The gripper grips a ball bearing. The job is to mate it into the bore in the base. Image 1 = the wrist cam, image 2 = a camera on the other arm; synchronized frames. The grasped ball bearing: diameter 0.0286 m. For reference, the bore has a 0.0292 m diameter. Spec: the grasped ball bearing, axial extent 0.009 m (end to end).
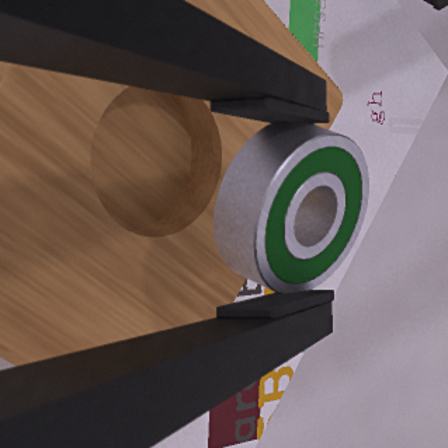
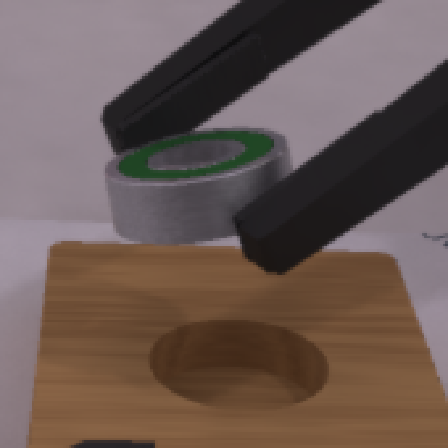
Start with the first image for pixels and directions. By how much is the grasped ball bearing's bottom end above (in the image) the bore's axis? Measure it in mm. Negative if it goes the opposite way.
-5
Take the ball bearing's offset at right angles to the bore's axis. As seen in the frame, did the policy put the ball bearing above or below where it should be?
Below
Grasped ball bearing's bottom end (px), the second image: (205, 211)
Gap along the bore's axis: 26 mm
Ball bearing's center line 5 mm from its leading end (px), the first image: (296, 208)
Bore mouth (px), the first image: (160, 158)
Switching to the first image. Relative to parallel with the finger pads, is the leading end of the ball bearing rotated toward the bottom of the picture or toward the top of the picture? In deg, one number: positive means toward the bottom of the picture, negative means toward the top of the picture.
-19.4
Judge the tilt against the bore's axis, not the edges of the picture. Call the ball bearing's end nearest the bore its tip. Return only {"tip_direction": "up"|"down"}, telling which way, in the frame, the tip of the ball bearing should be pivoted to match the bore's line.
{"tip_direction": "down"}
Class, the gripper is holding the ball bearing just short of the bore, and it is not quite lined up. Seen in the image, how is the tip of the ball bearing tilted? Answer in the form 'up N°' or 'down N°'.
up 12.3°
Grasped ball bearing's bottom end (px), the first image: (275, 198)
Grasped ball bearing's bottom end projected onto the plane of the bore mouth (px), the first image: (180, 186)
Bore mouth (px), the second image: (239, 362)
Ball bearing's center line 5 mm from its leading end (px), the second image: (200, 181)
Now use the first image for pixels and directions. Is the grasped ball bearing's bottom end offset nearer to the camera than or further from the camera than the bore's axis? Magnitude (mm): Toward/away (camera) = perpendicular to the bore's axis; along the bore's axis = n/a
5 mm further
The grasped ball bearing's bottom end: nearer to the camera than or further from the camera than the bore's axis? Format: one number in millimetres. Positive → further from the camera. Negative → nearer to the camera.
5
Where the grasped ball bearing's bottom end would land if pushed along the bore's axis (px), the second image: (195, 357)
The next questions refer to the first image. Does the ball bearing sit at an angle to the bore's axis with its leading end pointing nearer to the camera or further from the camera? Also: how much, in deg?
7.2° nearer
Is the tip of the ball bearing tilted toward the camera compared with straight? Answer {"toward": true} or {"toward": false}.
{"toward": true}
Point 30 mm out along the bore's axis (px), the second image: (253, 193)
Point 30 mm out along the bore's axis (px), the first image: (270, 170)
